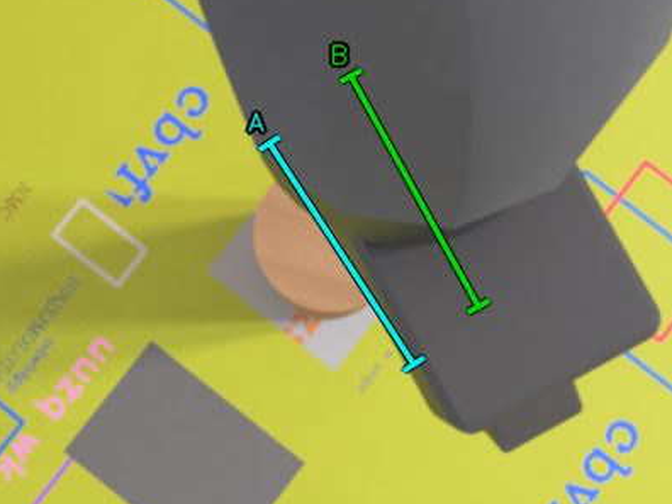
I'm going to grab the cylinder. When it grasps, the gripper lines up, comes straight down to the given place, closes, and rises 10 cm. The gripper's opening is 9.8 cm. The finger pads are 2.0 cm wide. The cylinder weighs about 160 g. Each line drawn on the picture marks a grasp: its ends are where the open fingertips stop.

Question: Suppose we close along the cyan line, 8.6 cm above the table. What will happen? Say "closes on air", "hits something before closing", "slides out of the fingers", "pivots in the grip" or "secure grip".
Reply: secure grip
